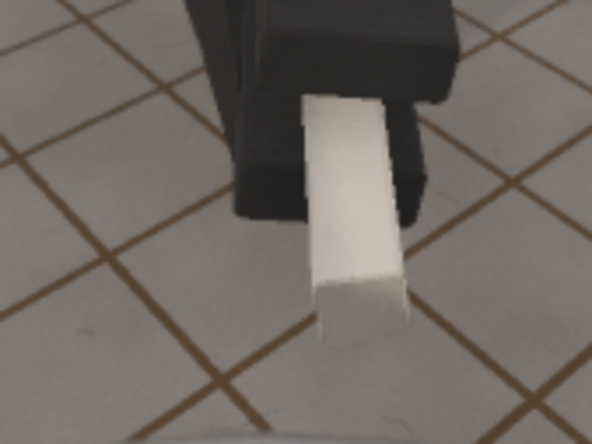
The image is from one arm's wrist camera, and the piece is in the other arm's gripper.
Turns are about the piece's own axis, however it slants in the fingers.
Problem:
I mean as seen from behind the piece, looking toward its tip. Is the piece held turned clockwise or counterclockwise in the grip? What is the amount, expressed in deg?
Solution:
16° clockwise
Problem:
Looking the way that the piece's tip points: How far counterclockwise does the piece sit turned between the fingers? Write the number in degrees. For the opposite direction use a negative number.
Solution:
-16
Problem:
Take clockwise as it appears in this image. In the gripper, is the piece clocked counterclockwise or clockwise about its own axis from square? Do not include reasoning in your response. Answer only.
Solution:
counterclockwise
